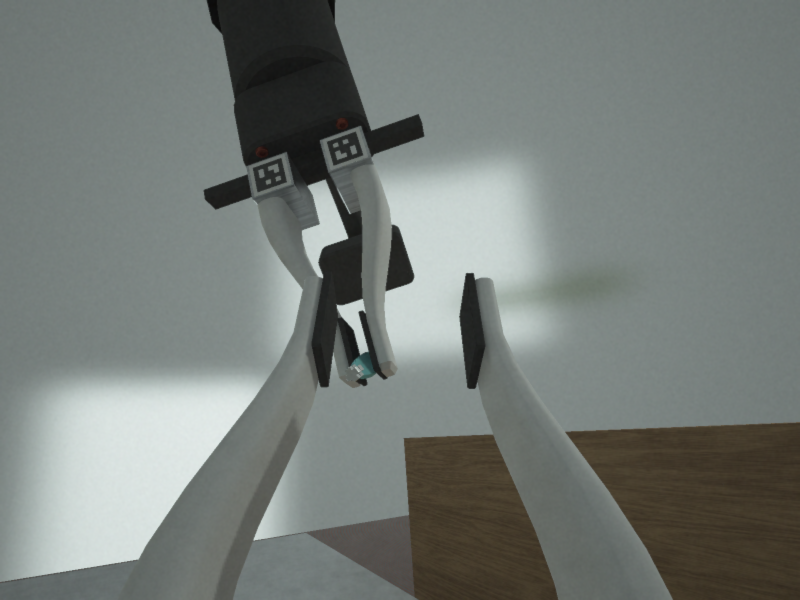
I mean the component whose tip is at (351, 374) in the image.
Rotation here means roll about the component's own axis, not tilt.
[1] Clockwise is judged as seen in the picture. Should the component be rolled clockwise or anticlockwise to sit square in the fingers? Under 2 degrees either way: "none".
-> clockwise
